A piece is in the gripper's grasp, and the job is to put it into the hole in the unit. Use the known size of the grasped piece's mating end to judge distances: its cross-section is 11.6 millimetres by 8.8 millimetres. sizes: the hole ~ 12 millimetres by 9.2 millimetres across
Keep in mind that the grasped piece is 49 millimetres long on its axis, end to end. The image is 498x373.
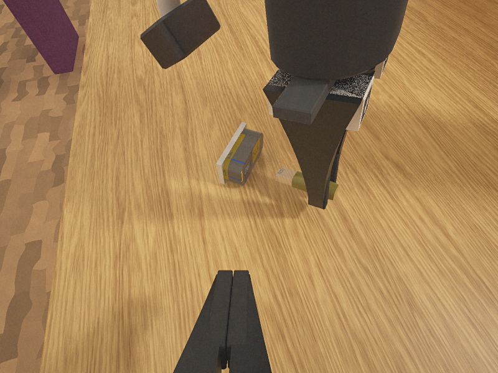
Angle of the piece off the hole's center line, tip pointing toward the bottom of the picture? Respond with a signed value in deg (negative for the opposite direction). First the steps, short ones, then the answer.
Tip at (278, 173)
30 mm back along its center line: (312, 184)
If it were straight, that would be at (313, 184)
The difference has a component of 0.6 px toward the bottom of the picture
At about 1.24 px/mm, that's 0.6 / 1.24 = 0.5 mm
Its back end leans asin(0.5 / 30) = 1° that way, so its tip points toward the top of the picture
=> -1
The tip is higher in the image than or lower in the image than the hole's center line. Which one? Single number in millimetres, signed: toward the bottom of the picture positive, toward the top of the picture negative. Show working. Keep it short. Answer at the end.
Tip at (278, 173), hole at (246, 168)
Gap along the axis ≈ 27.7 mm
Pushed straight in, it lands at (248, 163)
Its miss has a component of 4.5 px toward the top of the picture
Scale that way ≈ 1.15 px/mm
Offset = 4.5 / 1.15 = 3.9 mm
=> -3.9
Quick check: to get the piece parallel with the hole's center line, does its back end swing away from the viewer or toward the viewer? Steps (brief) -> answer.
If it were straight, the piece would be seen about 82° from end-on
It's seen about 70° from end-on
Its back end leans 82 - 70 = 12° toward the viewer, so its tip points away from the viewer
=> Away
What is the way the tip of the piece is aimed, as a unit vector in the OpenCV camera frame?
[-0.85, -0.32, 0.41]
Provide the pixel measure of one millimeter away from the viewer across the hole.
0.3
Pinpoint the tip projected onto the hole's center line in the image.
(277, 177)
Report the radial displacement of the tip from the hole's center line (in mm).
3.9
